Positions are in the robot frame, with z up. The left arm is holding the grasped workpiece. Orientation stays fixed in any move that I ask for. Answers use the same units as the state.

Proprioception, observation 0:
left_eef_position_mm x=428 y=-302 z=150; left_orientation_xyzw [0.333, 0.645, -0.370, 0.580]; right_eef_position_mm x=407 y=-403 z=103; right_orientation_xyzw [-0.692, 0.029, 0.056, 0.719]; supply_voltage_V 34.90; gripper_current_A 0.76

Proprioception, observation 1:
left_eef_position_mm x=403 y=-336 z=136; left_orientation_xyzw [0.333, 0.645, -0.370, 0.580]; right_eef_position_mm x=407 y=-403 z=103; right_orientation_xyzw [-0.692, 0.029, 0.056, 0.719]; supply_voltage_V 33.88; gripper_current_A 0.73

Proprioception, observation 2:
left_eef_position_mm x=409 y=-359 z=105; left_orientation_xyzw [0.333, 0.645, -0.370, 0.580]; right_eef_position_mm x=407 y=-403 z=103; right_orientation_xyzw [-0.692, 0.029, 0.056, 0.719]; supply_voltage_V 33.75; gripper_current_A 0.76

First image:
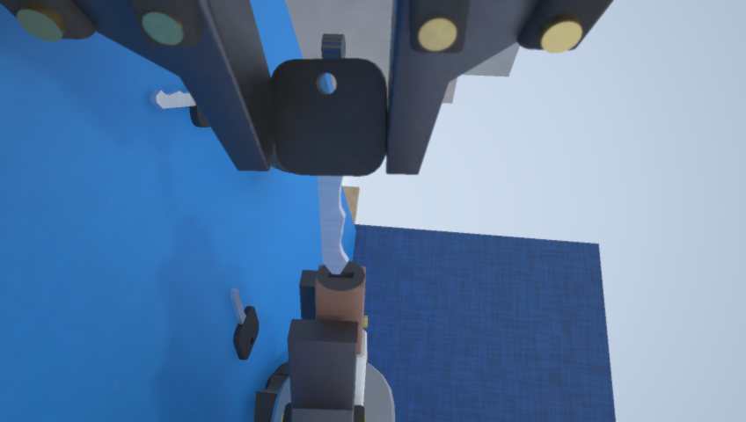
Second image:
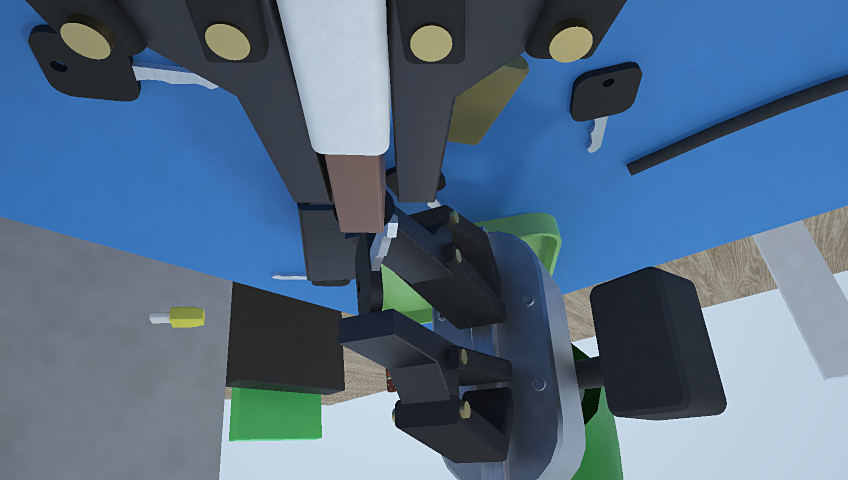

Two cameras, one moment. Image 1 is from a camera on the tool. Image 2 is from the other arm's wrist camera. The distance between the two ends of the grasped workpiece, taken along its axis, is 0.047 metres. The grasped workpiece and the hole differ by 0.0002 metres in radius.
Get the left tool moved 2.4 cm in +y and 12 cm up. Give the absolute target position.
x=409 y=-335 z=225
